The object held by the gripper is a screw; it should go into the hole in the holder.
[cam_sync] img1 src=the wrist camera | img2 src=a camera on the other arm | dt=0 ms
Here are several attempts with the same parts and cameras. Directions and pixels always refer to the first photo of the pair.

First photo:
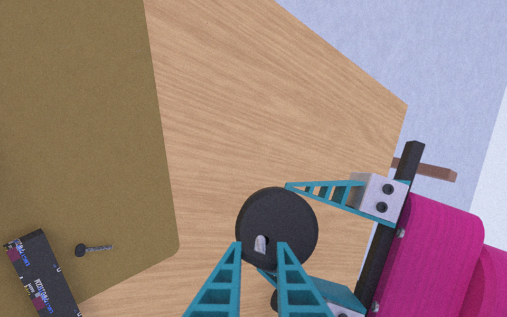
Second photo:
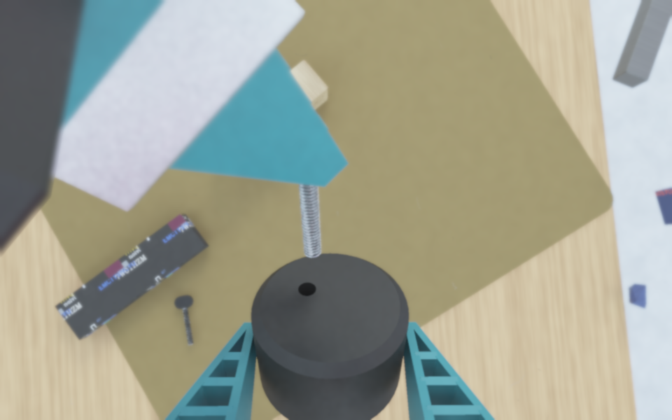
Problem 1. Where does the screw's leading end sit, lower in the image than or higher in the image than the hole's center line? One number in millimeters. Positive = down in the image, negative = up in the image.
-2.1

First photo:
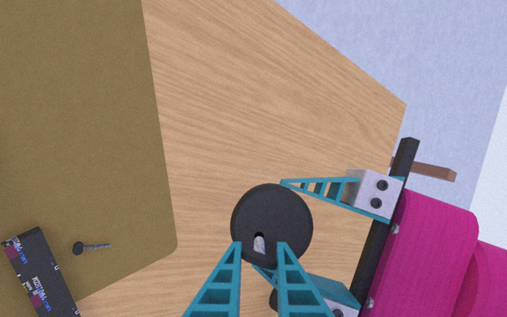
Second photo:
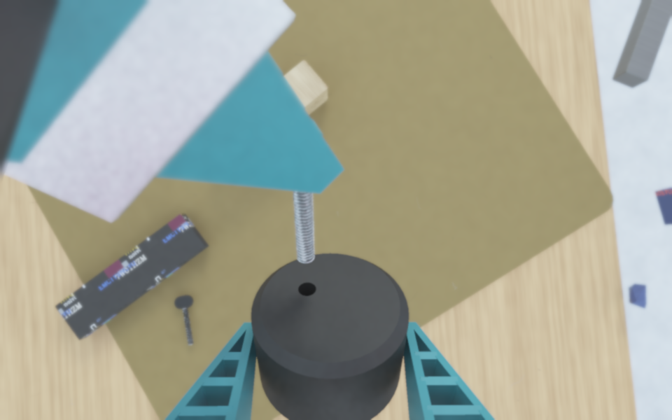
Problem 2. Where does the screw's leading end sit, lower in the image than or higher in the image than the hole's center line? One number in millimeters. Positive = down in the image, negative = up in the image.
0.0

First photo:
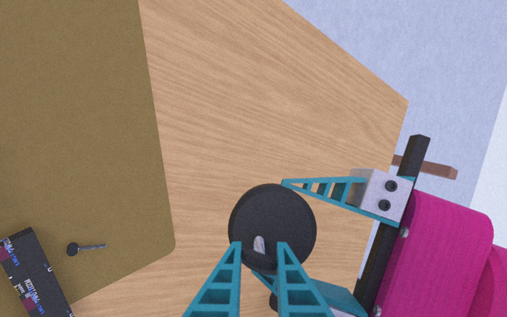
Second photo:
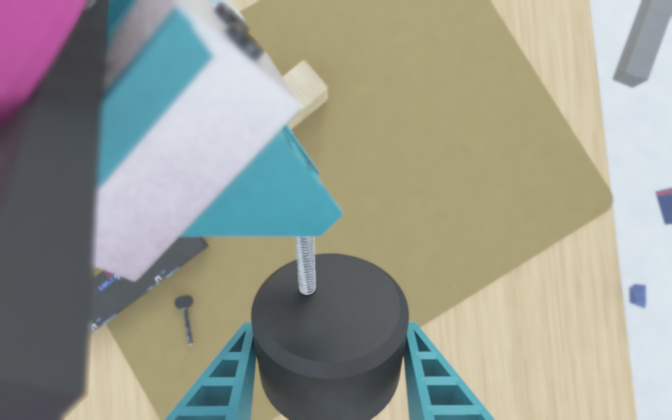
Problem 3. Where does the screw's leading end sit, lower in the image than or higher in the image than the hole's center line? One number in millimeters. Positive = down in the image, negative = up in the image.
0.0
